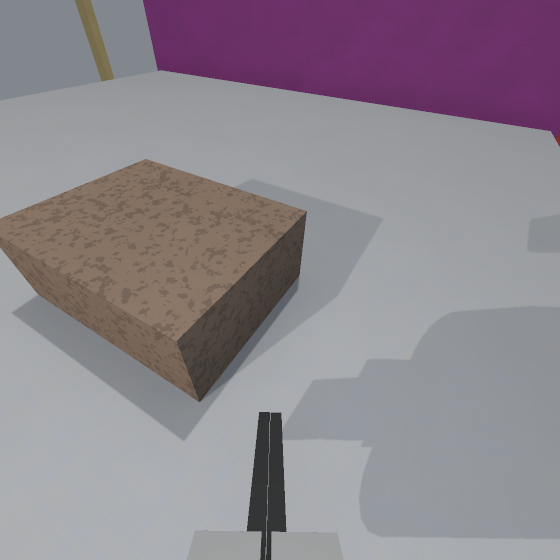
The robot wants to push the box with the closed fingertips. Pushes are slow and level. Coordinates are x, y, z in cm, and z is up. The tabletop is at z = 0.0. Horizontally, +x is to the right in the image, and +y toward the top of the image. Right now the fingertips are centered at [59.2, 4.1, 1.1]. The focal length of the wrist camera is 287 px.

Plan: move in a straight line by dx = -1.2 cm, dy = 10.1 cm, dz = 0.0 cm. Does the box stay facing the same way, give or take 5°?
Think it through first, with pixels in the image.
The push goes from [269, 431] to [255, 267].
In the image, it goes mostly up.
The center of mass is at [166, 254]. Projected to the push's height, it's at [172, 271].
The push's line passes right of the center of mass.
Pushing up, right of the center of mass, turns it counterclockwise.
Answer: No
